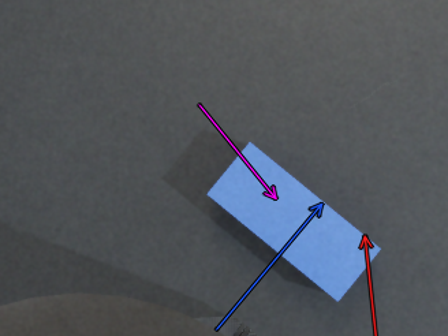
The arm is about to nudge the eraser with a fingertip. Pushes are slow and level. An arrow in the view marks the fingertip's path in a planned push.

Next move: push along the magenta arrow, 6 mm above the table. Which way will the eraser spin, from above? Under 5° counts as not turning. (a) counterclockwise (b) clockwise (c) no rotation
c

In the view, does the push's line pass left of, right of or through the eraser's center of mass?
Through it

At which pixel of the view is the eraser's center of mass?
(294, 221)

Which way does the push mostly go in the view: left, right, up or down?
down

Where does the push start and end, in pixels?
From (199, 105) to (275, 198)
